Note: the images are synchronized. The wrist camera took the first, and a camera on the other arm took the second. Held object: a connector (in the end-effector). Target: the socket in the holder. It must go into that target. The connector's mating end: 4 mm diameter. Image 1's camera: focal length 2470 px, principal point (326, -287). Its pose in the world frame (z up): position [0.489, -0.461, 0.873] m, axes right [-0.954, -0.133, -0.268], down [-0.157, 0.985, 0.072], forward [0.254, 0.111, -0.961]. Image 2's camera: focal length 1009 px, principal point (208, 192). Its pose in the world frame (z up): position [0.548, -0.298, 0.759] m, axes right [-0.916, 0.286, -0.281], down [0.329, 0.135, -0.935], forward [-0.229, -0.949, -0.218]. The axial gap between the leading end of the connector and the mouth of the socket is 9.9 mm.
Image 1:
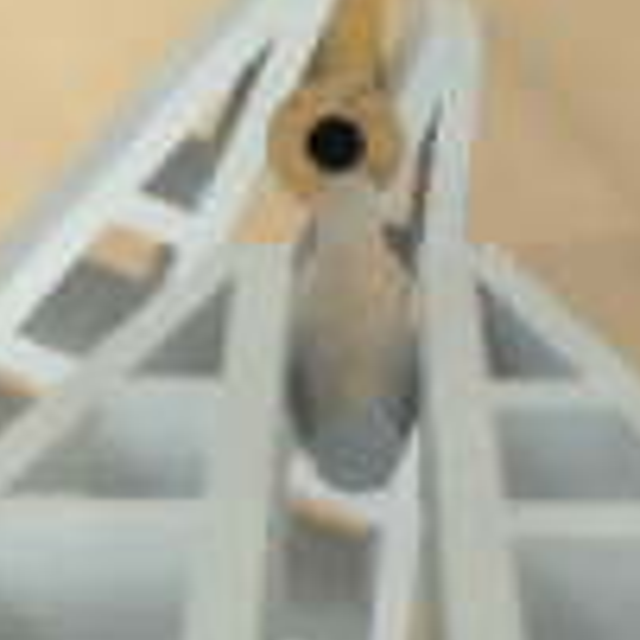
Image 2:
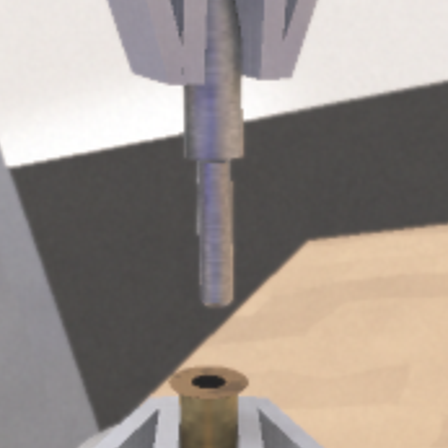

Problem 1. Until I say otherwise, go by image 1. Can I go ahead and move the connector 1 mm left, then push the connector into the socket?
Not yet. Swing the connector's back end 4° farther from the camera, pivoting on its tip. Then make that move, and slide it straight in.

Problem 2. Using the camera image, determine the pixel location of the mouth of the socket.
(335, 144)

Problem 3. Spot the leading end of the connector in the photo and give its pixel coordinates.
(351, 199)

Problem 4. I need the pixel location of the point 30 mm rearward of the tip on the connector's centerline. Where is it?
(354, 377)

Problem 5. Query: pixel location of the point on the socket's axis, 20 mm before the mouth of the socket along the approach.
(332, 264)

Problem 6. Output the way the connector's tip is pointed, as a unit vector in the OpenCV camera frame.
[0.00, -0.12, 0.99]

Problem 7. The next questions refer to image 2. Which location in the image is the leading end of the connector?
(217, 303)

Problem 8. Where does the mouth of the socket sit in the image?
(208, 382)

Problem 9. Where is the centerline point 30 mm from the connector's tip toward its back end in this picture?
(211, 53)

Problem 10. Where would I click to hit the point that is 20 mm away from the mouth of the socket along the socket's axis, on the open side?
(208, 224)

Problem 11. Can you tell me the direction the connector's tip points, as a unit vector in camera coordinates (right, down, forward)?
[0.02, 0.99, 0.15]

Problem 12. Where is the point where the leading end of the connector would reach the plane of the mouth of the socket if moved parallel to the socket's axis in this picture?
(216, 380)

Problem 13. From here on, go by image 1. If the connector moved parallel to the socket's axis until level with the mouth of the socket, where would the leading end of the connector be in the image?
(351, 144)

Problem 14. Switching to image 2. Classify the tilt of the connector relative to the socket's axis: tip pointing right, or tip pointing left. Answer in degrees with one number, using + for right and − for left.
1

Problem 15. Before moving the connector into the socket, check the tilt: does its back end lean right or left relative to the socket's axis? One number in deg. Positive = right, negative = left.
-1
